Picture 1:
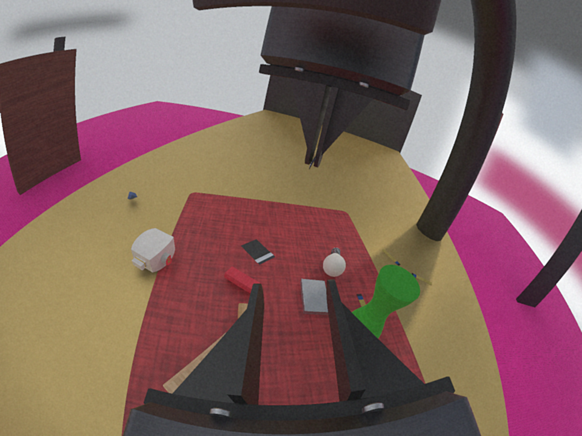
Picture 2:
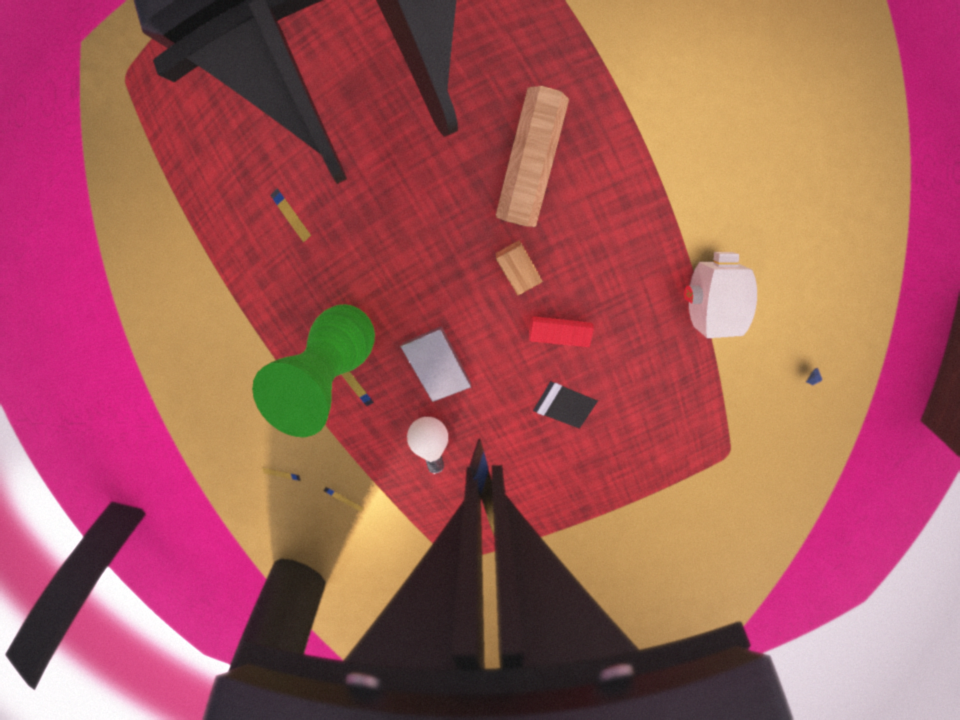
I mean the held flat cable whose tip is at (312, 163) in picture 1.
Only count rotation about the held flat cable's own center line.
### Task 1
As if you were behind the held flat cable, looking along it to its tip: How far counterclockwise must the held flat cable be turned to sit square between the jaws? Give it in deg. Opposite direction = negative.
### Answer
-15
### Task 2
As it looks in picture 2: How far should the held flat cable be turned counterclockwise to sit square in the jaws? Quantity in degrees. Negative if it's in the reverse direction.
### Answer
15
